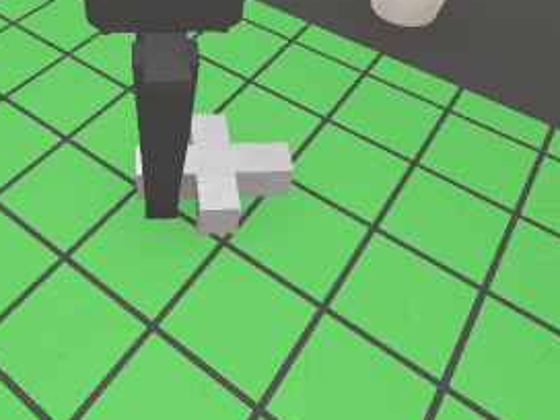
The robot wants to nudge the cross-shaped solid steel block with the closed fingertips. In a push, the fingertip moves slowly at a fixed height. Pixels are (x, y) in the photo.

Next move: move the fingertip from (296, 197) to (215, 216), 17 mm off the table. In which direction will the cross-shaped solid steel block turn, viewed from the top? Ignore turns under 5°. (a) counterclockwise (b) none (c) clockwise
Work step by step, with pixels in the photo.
In the photo, it goes mostly left.
The center of mass is at (212, 171). Projected to the push's height, it's at (213, 163).
The push's line passes below the center of mass.
Pushing left, below the center of mass, turns it clockwise.
Answer: c
